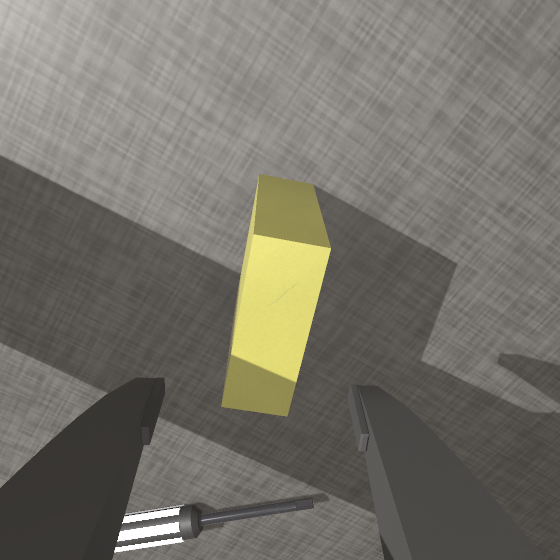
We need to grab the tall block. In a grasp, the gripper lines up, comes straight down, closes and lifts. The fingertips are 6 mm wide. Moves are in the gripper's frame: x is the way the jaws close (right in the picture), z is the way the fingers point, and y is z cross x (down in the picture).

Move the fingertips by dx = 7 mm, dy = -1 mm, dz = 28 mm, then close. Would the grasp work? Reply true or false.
true

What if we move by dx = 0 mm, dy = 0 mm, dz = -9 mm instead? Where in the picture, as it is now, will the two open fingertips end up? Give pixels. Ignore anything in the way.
(158, 406) and (353, 413)

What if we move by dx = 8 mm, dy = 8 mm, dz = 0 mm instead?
(193, 408) and (371, 413)
